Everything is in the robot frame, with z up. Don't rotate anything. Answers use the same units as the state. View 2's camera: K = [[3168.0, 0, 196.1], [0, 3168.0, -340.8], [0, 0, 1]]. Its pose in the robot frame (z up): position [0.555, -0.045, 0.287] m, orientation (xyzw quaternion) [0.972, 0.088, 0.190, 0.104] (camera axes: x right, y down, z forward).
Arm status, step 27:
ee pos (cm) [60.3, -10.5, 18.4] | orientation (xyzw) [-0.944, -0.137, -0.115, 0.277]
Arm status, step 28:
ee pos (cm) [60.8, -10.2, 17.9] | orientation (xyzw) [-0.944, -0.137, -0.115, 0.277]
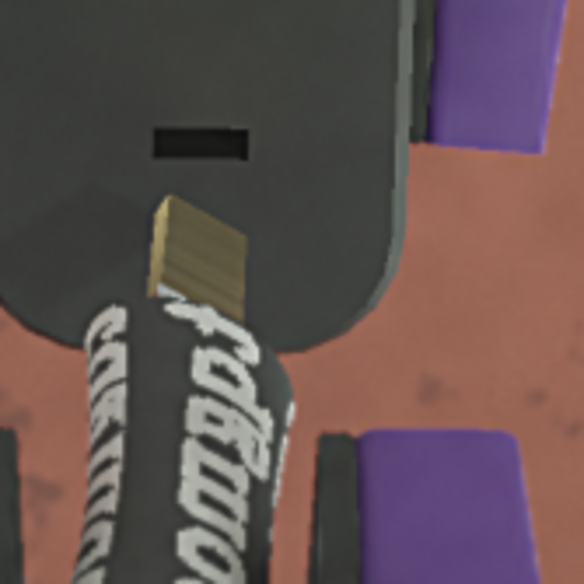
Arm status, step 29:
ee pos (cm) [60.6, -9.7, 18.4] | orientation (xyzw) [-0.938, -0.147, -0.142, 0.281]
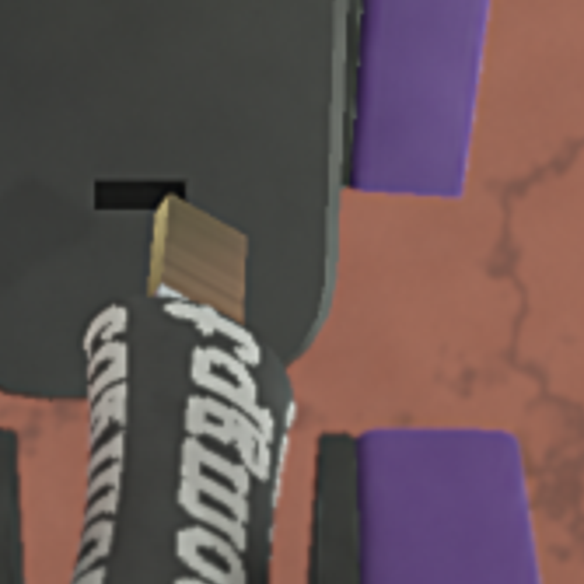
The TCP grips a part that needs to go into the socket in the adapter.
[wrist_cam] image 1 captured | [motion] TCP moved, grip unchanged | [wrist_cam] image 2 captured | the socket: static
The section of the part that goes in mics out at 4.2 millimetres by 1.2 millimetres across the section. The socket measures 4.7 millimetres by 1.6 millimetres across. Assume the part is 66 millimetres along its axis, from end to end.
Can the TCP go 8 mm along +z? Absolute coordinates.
[60.6, -9.7, 19.2]
